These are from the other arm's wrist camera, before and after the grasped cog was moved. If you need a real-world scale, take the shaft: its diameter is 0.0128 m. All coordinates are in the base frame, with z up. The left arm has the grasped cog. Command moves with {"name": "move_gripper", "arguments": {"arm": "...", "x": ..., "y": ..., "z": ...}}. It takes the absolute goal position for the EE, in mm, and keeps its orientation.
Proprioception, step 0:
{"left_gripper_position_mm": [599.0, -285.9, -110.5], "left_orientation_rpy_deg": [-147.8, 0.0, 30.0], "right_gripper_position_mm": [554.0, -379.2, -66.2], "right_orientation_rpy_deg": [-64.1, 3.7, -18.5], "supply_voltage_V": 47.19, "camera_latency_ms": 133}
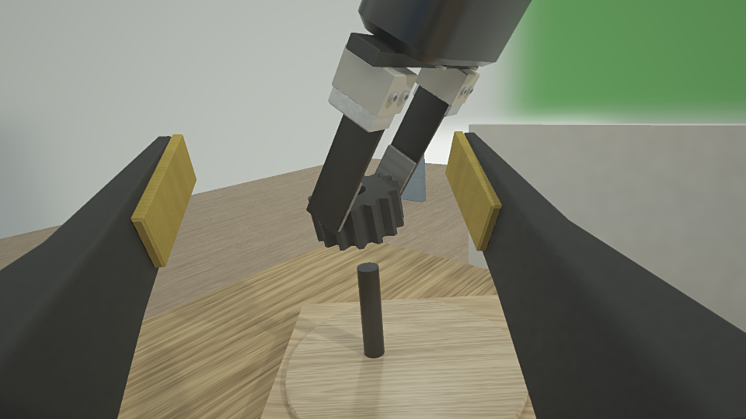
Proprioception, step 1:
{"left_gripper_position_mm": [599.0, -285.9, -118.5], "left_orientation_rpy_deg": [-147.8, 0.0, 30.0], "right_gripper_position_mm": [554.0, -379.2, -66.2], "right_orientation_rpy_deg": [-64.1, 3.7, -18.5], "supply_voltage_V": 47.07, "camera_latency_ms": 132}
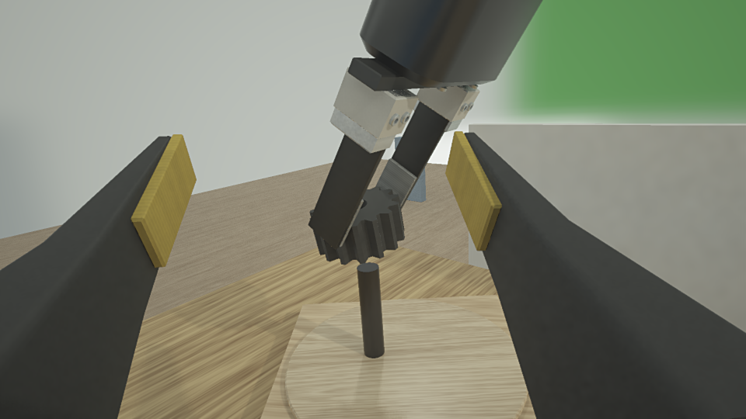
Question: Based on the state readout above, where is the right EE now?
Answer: [554.0, -379.2, -66.2]
